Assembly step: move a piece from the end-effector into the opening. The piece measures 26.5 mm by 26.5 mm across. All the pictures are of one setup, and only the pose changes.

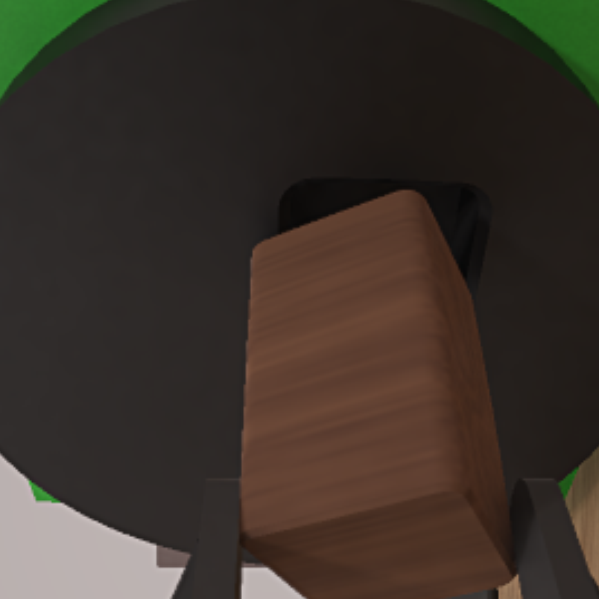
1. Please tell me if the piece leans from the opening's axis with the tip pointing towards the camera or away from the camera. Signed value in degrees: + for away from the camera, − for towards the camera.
-6
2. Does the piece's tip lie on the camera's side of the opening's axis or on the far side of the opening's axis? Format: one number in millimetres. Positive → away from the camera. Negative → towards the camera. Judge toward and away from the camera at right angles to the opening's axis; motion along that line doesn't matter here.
-0.6
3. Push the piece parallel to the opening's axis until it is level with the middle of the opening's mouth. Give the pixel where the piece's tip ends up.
(365, 266)

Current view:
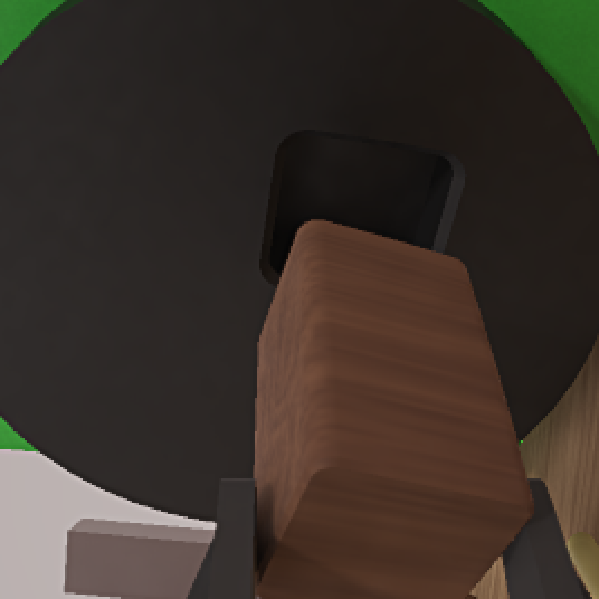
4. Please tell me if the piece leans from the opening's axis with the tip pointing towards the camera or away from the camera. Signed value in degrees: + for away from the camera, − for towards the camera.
0
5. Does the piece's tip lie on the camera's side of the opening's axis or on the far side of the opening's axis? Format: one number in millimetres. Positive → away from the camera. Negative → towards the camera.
5.0
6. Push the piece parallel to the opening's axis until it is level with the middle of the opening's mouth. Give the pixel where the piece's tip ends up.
(352, 248)

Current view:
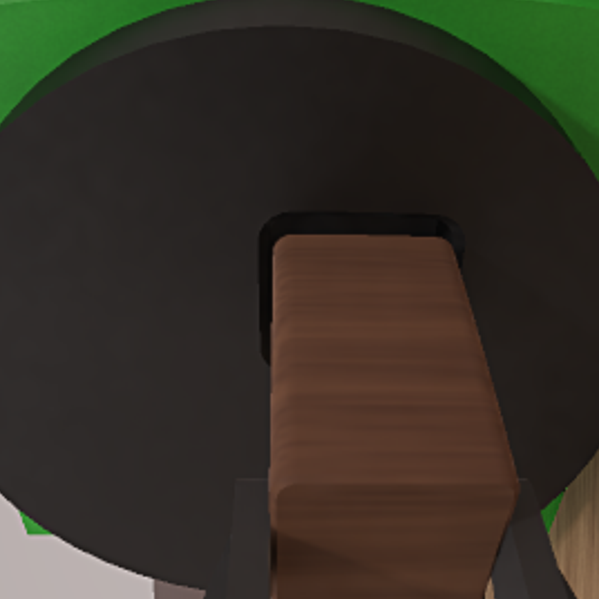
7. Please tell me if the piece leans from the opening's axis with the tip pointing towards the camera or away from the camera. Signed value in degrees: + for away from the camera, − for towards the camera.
0
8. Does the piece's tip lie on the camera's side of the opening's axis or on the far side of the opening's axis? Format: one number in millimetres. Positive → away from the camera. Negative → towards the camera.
0.0
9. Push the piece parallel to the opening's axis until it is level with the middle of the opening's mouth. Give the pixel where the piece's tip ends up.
(358, 298)

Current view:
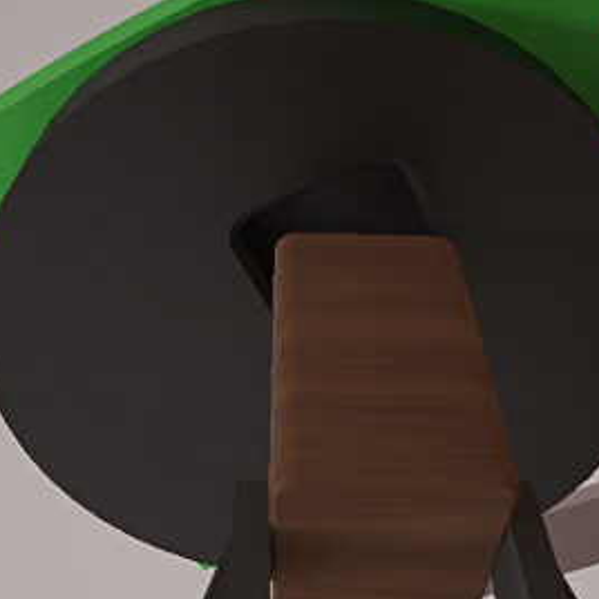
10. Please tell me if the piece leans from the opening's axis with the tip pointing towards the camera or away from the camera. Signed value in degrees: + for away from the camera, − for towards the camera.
0
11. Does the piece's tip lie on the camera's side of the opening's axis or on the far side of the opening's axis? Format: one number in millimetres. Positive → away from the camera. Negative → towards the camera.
2.9
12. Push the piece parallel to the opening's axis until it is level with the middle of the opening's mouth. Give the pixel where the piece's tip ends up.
(357, 277)

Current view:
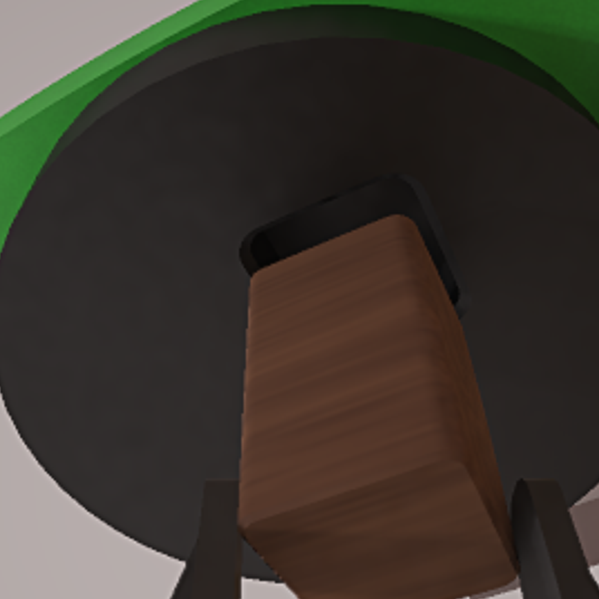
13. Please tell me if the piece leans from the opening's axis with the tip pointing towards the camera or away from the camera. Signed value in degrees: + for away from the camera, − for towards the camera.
0
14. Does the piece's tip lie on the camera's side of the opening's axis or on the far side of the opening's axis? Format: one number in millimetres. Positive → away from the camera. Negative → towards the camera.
0.4
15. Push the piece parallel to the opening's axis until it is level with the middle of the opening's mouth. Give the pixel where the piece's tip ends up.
(356, 279)

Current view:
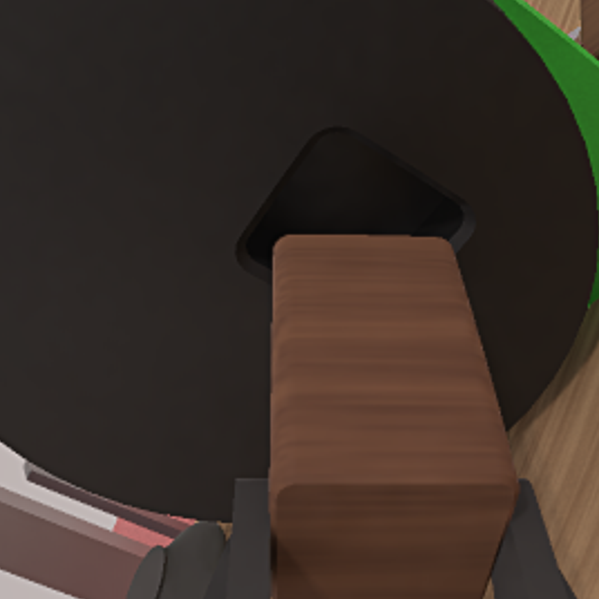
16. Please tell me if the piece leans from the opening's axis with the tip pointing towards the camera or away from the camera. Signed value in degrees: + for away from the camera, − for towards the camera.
-1
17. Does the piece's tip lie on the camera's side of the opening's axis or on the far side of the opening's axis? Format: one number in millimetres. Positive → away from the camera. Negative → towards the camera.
5.5
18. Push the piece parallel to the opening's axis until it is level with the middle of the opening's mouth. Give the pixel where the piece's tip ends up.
(356, 265)
